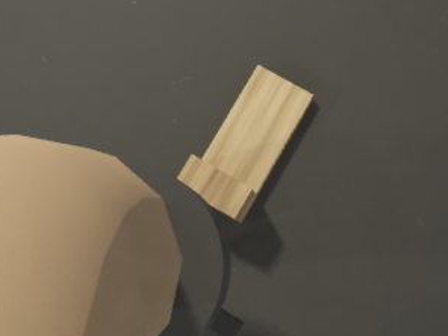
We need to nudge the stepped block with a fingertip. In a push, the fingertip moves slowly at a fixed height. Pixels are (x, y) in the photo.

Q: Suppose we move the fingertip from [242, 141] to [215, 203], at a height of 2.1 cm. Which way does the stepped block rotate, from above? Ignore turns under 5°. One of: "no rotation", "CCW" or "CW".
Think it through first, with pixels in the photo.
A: In the photo, it goes mostly down.
The center of mass is at [236, 161].
The push's line passes through the center of mass.
Pushing down, through the center of mass, slides it with almost no turn.
Answer: no rotation
